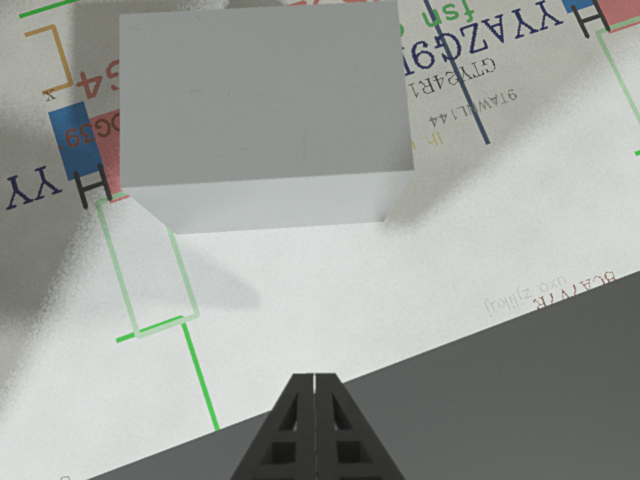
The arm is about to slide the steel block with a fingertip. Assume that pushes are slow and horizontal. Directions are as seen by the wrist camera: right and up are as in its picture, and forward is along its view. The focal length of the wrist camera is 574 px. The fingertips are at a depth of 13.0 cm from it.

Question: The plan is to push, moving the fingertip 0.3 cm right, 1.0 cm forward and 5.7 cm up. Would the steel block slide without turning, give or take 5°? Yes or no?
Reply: No

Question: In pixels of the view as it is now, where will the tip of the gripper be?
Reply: (326, 139)

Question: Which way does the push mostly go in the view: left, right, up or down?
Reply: up
